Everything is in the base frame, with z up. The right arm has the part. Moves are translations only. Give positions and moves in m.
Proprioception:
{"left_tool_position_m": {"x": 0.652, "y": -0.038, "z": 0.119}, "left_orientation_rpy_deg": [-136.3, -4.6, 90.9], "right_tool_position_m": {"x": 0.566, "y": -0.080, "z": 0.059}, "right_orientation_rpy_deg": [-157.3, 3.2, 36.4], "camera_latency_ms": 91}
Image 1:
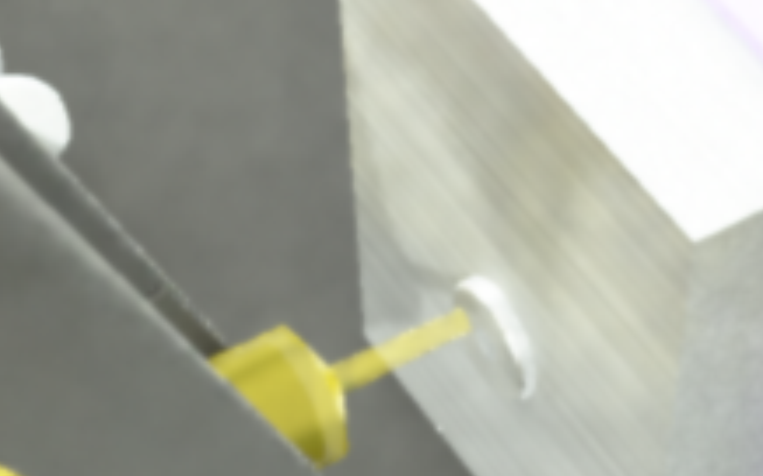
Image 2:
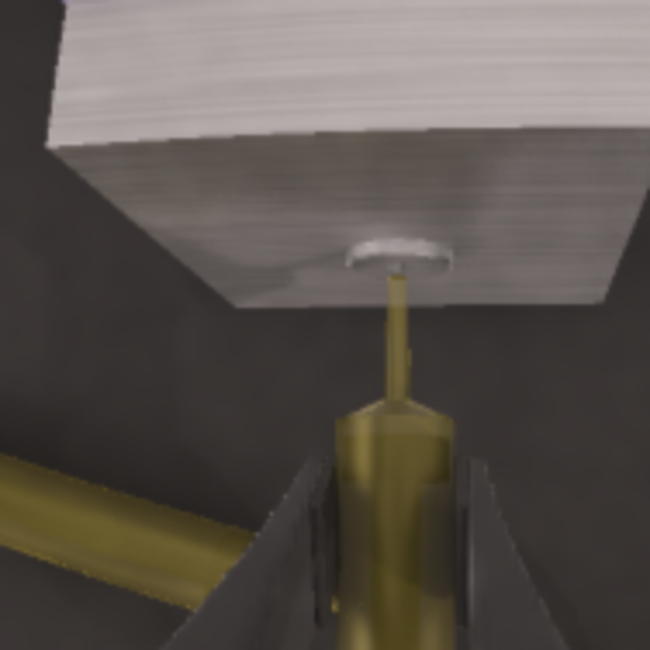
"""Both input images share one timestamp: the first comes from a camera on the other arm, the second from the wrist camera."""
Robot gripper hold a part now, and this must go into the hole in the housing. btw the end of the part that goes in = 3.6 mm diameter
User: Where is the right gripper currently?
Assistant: {"x": 0.566, "y": -0.080, "z": 0.059}
